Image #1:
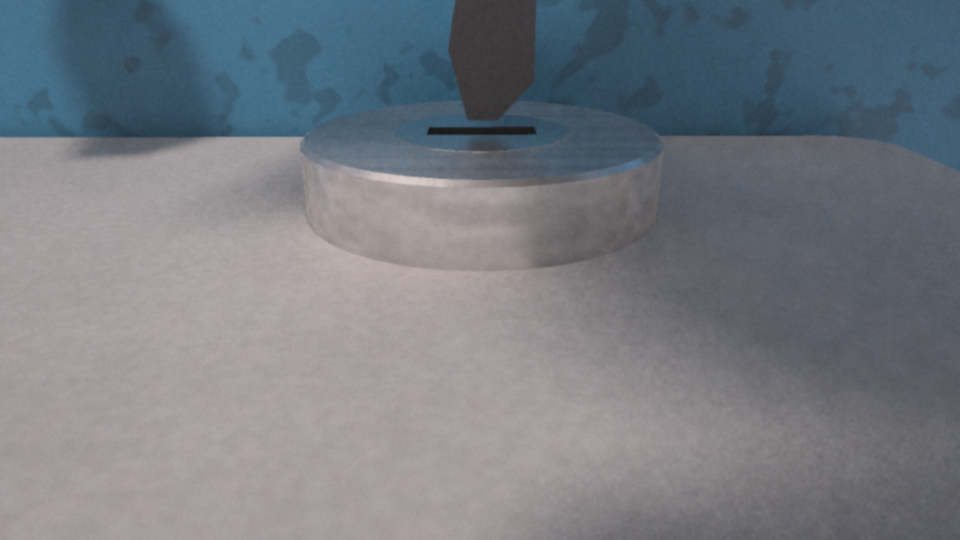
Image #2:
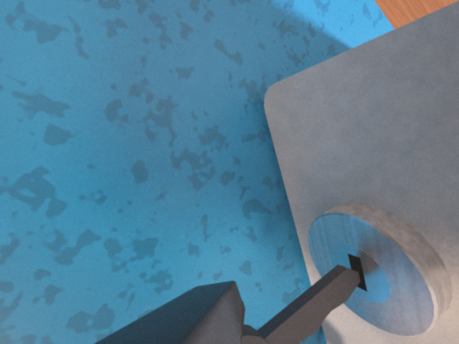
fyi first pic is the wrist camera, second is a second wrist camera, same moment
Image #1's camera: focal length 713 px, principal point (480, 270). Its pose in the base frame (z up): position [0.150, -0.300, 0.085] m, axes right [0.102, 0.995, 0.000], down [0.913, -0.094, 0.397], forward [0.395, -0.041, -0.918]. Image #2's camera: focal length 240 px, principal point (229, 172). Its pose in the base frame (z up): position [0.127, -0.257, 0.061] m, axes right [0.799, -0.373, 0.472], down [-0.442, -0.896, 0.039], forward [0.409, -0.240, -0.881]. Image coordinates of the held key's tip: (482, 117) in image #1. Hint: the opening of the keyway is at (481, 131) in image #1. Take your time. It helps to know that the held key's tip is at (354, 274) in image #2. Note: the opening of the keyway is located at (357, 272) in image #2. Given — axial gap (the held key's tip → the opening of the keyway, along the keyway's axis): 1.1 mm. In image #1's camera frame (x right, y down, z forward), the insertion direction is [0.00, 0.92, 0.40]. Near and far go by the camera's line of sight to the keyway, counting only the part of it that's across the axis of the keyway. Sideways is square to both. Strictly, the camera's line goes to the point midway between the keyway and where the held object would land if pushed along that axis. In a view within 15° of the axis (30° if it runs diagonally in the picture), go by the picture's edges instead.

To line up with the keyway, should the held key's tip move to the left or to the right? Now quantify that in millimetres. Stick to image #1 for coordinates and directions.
0.1 mm left
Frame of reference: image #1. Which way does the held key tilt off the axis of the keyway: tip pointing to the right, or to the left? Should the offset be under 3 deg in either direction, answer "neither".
neither
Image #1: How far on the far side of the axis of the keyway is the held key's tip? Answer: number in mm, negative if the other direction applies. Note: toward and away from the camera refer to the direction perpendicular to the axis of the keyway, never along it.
0.0
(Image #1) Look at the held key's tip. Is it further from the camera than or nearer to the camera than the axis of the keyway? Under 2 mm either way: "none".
none
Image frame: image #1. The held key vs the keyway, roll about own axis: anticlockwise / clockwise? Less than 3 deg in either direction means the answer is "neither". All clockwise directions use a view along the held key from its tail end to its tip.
neither
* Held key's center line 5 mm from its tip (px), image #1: (482, 53)
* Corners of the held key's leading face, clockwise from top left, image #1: (467, 114), (497, 114), (497, 120), (467, 120)
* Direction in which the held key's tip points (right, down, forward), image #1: [0.01, 0.92, 0.40]
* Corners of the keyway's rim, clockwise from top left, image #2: (347, 253), (360, 257), (367, 291), (354, 285)
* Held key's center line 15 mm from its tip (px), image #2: (308, 315)
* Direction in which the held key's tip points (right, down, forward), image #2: [0.83, -0.35, 0.43]
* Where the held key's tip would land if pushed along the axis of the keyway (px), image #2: (357, 272)
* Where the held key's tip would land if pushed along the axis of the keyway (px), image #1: (482, 131)
